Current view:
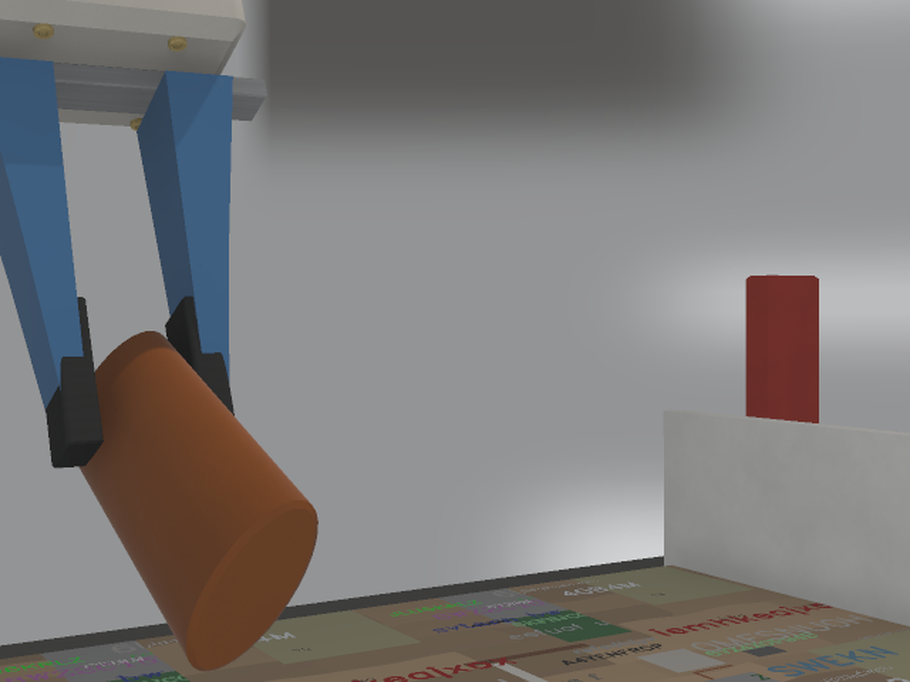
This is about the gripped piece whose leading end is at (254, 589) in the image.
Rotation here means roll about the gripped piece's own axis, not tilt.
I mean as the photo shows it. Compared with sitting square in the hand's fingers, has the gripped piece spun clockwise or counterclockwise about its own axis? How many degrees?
Clockwise, 28.5°
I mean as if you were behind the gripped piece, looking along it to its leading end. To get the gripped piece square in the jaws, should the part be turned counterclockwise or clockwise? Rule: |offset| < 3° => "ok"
Clockwise
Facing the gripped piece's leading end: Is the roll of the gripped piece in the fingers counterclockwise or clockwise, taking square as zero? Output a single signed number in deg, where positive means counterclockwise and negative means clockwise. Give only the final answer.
-28.5
